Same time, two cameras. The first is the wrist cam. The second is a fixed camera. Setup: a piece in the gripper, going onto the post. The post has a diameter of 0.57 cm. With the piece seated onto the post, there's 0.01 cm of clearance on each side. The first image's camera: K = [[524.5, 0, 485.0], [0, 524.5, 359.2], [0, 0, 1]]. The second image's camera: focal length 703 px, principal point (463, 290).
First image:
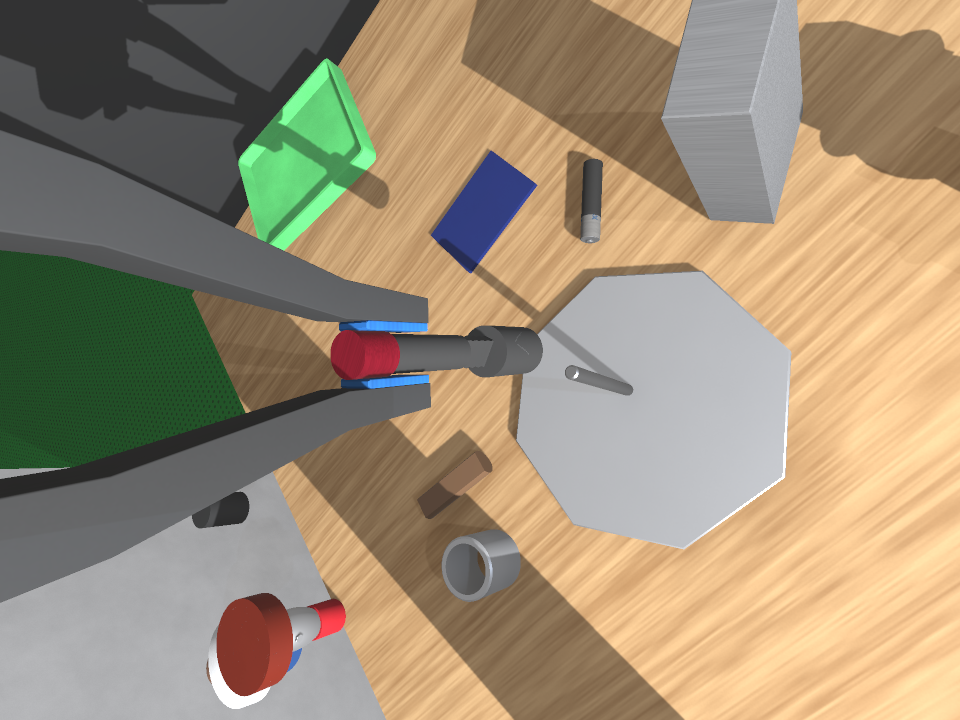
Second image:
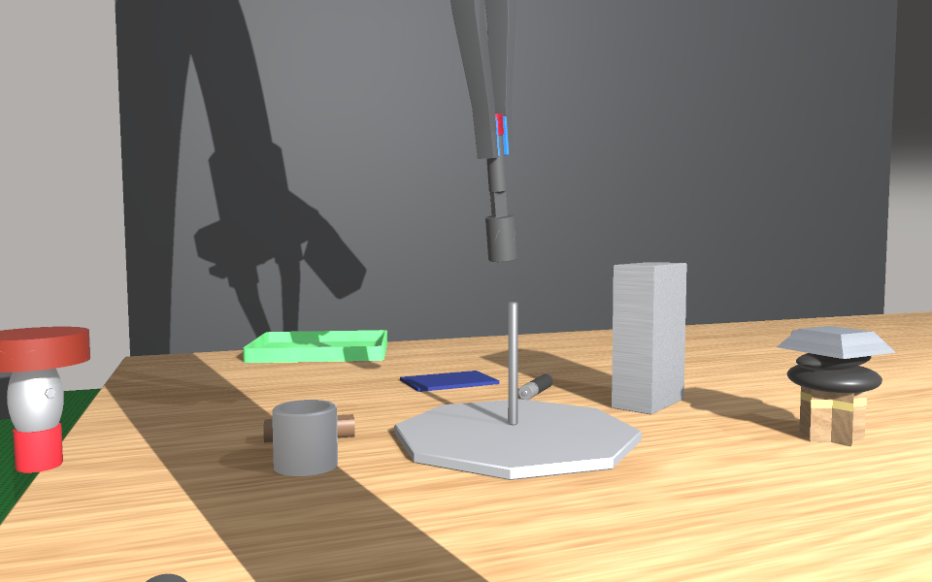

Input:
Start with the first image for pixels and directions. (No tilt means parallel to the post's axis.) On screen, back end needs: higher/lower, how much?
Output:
Higher, 10°
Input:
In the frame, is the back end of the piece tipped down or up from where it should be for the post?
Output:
down
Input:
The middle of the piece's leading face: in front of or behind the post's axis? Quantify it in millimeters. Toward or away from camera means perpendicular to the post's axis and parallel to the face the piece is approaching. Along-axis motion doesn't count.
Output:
9 mm behind
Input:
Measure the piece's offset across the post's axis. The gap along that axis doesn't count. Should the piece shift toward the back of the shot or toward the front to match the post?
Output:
Toward the front
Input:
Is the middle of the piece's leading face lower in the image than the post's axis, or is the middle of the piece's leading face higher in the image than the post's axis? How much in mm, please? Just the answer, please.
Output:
2 mm higher
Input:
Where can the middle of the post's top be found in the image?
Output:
(570, 372)
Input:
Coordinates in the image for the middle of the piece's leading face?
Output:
(522, 350)
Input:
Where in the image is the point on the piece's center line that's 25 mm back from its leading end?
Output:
(483, 351)
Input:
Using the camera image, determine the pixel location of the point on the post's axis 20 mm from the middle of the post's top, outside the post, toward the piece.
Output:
(547, 365)
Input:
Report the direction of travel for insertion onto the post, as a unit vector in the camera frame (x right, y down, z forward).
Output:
[0.54, 0.14, 0.83]
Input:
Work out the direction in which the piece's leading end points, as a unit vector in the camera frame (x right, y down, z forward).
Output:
[0.54, -0.03, 0.84]
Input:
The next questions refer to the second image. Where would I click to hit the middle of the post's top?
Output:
(513, 302)
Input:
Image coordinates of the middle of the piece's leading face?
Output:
(502, 259)
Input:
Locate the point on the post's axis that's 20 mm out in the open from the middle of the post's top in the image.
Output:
(513, 266)
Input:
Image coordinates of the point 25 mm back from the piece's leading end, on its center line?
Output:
(499, 215)
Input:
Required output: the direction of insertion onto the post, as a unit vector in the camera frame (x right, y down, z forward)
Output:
[0.00, 1.00, 0.08]
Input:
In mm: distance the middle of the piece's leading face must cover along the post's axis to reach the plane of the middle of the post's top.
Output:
24 mm
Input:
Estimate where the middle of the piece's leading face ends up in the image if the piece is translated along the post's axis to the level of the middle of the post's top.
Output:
(502, 300)
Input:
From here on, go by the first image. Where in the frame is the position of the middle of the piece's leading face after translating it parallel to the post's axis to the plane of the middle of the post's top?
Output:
(551, 360)
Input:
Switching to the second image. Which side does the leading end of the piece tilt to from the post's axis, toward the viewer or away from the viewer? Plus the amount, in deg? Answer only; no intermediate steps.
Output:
9° away
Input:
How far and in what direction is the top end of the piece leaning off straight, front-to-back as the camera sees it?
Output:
9° toward the camera
